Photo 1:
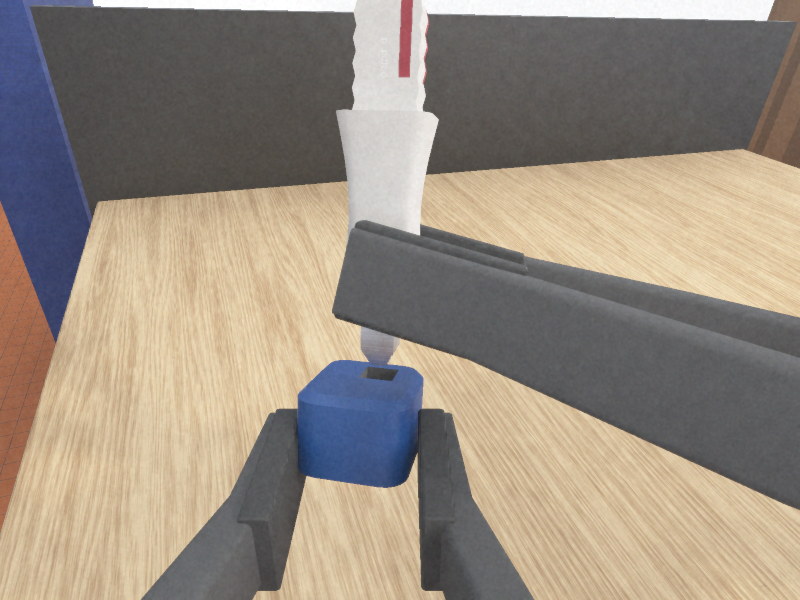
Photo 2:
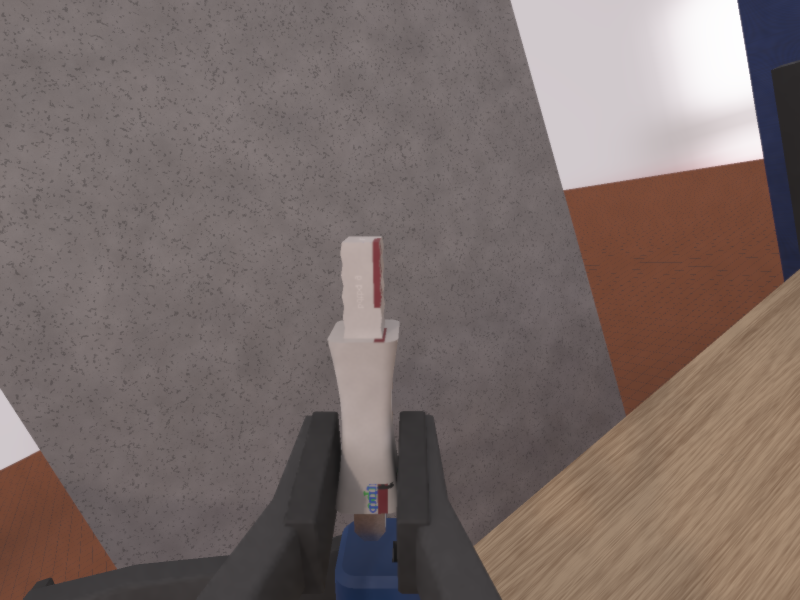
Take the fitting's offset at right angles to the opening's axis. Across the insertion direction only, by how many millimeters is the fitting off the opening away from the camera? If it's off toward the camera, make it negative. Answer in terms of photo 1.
-10.3 mm
